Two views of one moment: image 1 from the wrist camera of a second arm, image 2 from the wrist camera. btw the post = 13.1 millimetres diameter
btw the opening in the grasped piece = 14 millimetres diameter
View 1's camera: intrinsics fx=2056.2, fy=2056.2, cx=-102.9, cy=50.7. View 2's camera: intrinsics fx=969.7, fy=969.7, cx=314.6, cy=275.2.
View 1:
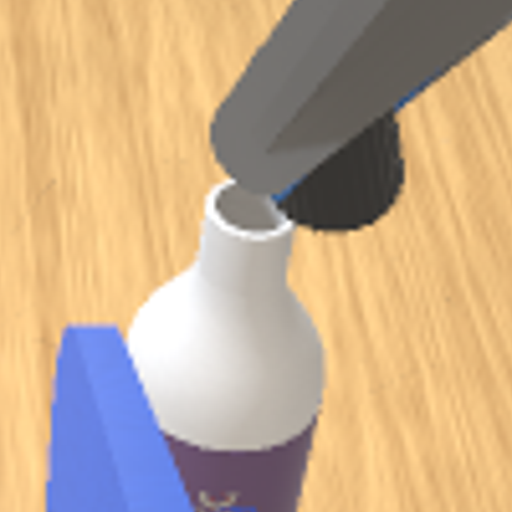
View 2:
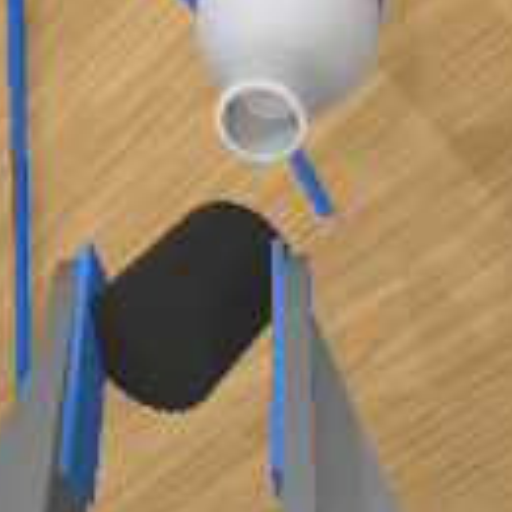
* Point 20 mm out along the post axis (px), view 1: [271, 98]
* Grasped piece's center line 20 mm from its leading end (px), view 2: [158, 340]
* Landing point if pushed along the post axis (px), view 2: [252, 199]
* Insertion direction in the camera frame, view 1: [-0.03, 0.79, 0.61]
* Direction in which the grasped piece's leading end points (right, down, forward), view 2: [0.41, -0.50, 0.76]
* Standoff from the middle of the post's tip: 14.7 mm
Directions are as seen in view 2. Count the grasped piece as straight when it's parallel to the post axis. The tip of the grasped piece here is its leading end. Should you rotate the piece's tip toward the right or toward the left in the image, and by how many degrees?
Toward the left, 20°
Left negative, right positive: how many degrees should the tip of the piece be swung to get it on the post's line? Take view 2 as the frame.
-20°
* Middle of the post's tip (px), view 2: [260, 123]
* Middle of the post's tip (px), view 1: [252, 207]
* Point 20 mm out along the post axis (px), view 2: [238, 203]
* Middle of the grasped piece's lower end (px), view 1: [336, 178]
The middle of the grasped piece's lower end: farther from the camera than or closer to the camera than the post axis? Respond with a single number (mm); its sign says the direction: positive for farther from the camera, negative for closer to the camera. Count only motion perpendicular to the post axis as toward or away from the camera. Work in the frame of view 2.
12.9
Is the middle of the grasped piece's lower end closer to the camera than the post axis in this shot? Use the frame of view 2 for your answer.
No
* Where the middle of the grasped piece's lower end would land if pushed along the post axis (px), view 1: [319, 258]
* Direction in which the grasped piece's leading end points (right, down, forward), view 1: [0.26, 0.64, 0.72]
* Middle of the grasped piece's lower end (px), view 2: [236, 259]
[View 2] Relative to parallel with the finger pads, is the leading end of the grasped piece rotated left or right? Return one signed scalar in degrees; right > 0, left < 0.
24
